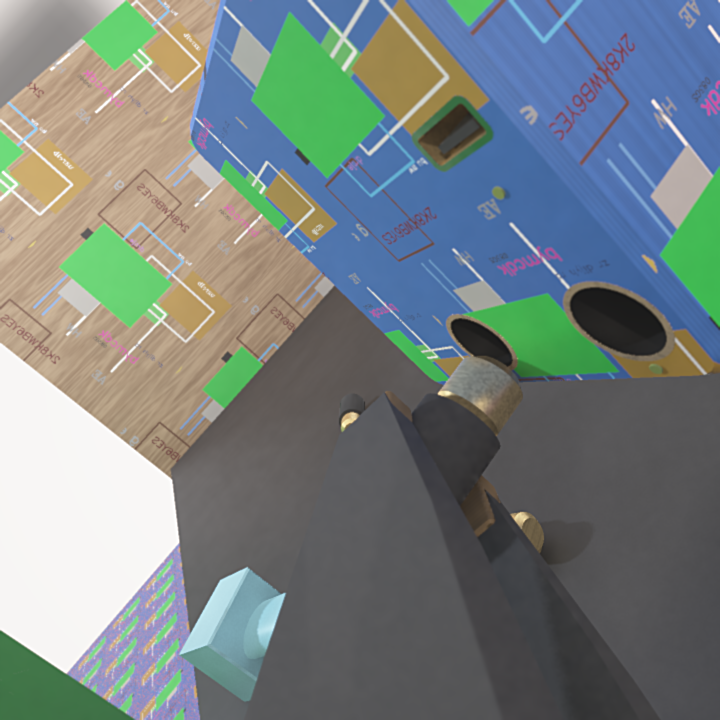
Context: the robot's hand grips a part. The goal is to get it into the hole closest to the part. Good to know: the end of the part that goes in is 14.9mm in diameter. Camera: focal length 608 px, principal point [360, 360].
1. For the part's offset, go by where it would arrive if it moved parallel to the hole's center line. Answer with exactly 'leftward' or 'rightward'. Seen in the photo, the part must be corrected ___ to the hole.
leftward
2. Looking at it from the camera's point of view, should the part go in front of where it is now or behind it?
front
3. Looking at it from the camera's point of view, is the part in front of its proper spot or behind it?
behind
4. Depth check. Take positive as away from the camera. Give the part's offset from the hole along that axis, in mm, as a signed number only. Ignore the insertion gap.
+4
